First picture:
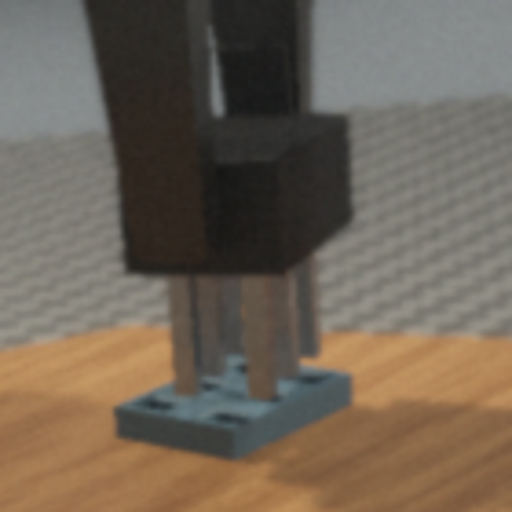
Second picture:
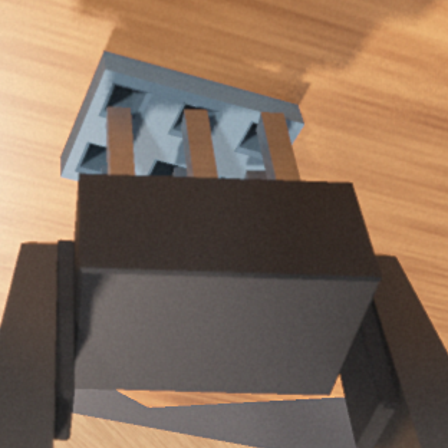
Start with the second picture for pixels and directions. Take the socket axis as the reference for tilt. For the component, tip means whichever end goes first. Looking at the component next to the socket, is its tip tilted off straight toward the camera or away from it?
Its tip is tilted off toward the camera.

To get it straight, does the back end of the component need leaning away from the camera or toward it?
Toward the camera

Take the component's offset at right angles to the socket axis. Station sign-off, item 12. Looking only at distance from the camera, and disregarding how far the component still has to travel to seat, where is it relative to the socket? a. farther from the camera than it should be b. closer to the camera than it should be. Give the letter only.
b

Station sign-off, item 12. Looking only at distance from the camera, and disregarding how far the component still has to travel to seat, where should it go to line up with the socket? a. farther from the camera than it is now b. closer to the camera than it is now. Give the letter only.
a

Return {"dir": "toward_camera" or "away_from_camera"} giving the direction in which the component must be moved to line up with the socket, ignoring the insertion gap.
{"dir": "away_from_camera"}

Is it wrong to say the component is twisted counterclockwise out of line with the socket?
No

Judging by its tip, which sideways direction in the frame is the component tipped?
Right

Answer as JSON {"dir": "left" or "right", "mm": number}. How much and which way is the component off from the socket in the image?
{"dir": "right", "mm": 1.0}

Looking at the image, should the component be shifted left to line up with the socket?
Yes
